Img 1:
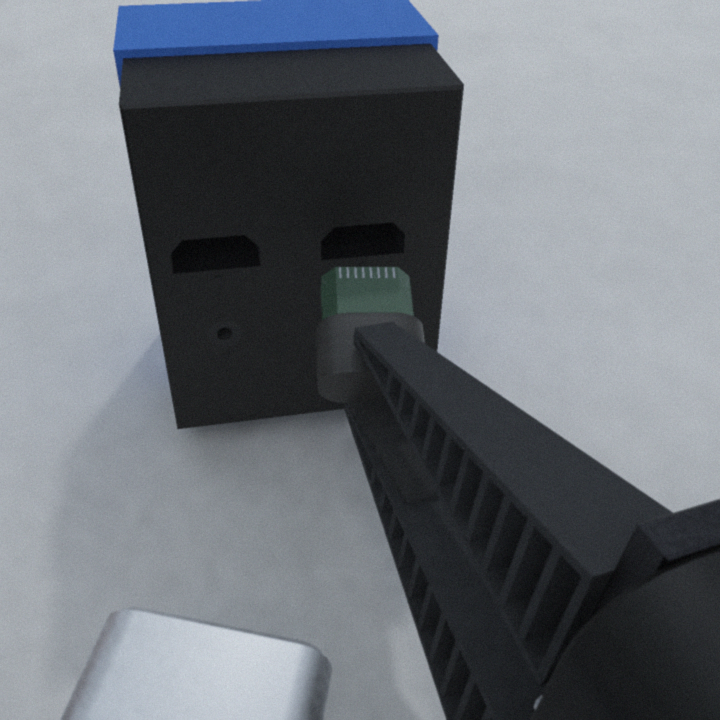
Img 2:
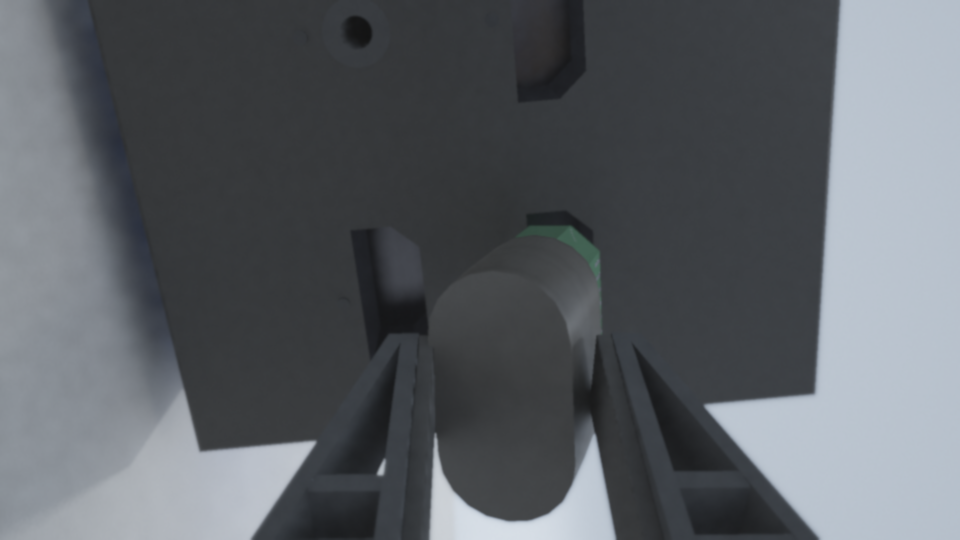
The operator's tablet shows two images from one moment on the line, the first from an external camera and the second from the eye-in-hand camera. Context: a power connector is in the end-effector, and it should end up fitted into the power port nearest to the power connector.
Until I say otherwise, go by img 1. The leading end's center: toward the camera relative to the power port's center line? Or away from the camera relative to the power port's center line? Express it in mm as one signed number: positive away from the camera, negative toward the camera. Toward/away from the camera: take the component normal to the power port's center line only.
0
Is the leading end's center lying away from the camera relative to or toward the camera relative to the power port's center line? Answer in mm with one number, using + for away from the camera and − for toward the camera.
0
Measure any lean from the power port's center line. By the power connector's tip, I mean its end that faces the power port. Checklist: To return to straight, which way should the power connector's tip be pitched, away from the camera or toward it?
The tip should be pitched 15.1° away from the camera.
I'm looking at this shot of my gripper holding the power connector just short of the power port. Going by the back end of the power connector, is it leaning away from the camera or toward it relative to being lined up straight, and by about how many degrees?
Away from the camera, 15.1°
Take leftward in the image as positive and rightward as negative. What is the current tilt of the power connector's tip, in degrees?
-12.6°
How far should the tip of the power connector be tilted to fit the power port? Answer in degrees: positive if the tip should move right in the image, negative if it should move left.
-12.6°
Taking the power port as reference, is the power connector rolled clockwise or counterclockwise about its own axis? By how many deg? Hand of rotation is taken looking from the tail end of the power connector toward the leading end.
Clockwise, 0.6 degrees
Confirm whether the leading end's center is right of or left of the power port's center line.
Left
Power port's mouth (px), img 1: (363, 240)
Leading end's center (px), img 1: (365, 277)
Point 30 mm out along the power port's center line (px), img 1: (386, 301)
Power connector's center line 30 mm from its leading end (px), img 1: (372, 373)
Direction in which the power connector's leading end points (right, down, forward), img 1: [-0.06, -0.84, 0.54]
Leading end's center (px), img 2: (567, 307)
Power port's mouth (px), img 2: (563, 282)
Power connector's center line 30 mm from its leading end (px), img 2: (511, 387)
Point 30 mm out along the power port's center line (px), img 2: (592, 368)
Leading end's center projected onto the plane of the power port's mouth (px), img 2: (554, 267)
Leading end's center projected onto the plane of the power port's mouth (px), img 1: (353, 245)
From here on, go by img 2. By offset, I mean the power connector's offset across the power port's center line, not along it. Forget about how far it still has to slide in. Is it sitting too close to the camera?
Yes
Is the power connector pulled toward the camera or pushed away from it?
pulled
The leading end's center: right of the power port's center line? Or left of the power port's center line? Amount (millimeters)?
Left, 1 mm
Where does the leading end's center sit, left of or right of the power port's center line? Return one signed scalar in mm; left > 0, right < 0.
1
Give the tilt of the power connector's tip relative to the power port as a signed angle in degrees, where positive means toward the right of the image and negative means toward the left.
+15.7°
